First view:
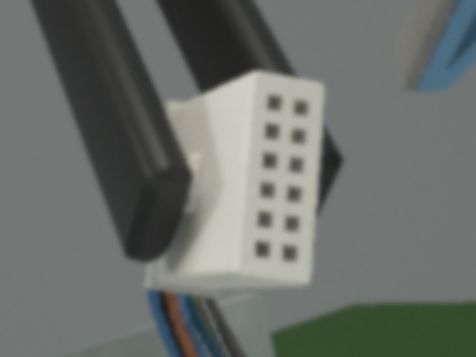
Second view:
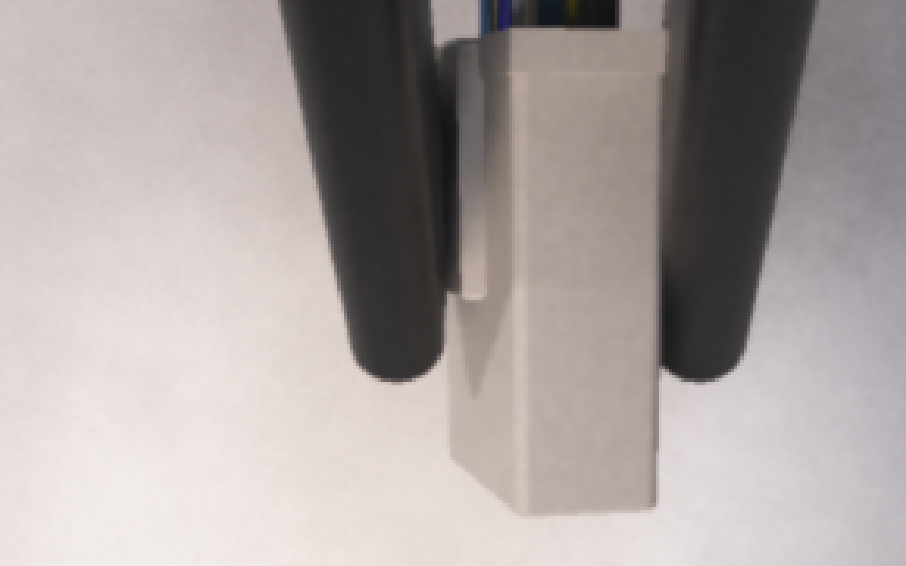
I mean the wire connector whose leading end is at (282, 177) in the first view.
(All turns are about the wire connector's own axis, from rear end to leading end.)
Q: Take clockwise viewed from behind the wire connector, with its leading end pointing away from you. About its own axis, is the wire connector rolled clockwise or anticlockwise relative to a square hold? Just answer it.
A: anticlockwise

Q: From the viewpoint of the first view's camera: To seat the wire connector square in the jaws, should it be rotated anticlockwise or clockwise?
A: anticlockwise

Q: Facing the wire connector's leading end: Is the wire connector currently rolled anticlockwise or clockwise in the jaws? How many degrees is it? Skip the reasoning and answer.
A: clockwise, 14°
